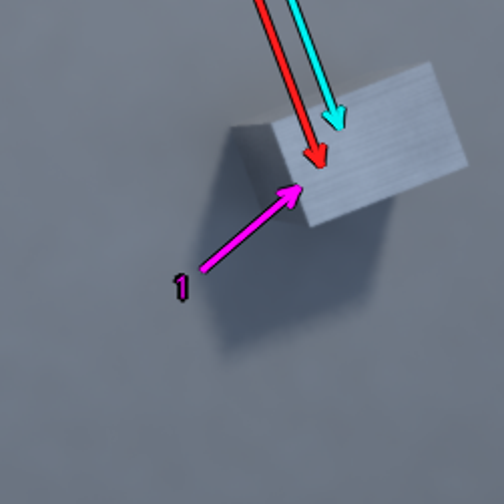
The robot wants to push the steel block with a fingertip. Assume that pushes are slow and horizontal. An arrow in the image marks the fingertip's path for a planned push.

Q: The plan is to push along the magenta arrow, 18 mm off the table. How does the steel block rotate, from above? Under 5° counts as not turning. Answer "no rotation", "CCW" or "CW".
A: no rotation
